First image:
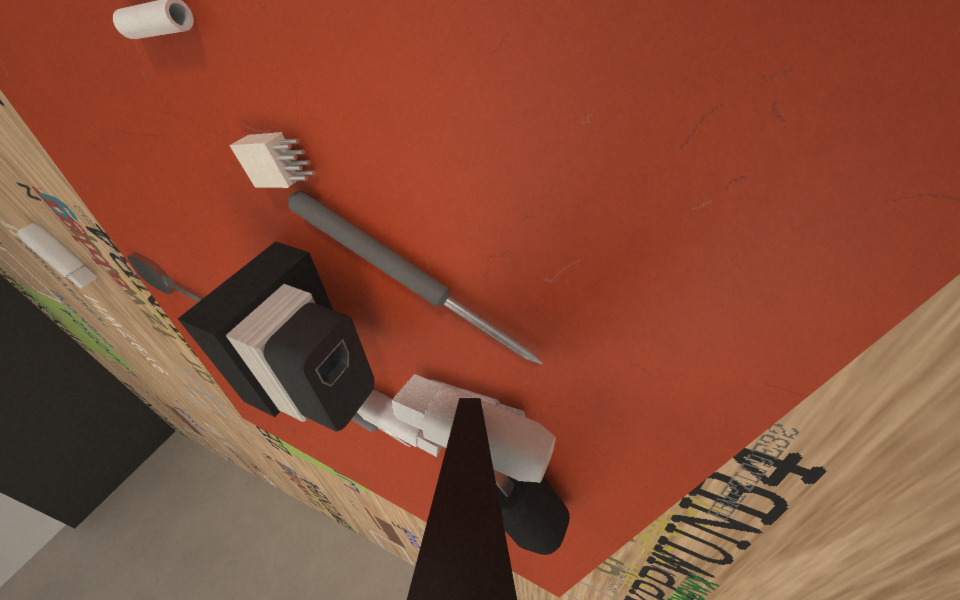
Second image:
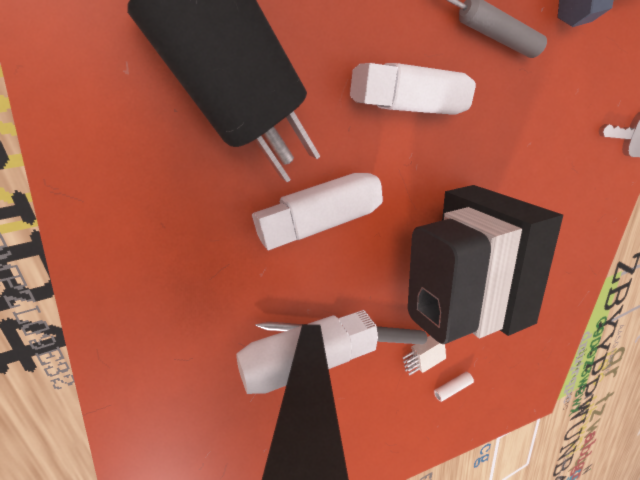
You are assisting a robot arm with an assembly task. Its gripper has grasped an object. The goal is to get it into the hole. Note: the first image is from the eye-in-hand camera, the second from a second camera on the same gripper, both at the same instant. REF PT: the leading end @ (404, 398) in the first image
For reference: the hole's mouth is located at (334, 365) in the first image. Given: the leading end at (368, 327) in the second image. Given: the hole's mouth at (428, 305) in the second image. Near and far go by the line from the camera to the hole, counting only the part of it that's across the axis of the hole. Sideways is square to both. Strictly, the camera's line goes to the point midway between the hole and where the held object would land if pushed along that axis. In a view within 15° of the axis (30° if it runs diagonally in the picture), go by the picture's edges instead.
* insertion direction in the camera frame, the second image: [0.90, -0.22, 0.36]
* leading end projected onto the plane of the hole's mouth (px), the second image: (430, 305)
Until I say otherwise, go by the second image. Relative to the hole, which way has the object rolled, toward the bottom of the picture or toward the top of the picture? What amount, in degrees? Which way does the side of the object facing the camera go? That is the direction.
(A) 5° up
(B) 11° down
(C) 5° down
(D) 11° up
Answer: B
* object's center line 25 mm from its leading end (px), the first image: (469, 425)
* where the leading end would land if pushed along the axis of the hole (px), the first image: (333, 368)
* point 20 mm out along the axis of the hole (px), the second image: (389, 319)
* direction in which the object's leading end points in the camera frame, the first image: [-0.90, -0.28, 0.34]
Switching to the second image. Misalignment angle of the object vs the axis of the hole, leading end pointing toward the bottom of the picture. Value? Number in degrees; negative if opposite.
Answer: 0
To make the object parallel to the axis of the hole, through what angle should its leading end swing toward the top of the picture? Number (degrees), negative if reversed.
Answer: 0
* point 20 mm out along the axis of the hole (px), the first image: (379, 384)
